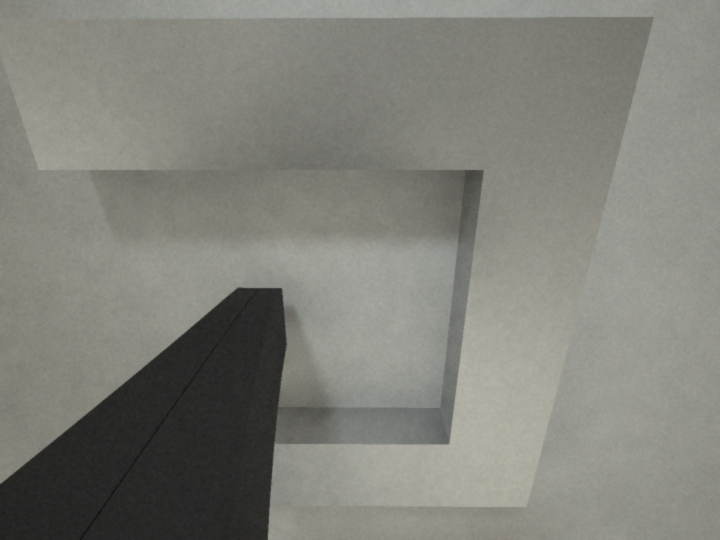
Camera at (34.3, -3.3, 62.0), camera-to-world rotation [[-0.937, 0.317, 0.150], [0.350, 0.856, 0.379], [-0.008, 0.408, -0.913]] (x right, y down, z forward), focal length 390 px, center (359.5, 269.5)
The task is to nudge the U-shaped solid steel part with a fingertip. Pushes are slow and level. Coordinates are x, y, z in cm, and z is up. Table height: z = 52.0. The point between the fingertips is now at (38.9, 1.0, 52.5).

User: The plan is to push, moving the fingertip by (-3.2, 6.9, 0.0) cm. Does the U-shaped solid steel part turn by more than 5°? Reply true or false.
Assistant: true
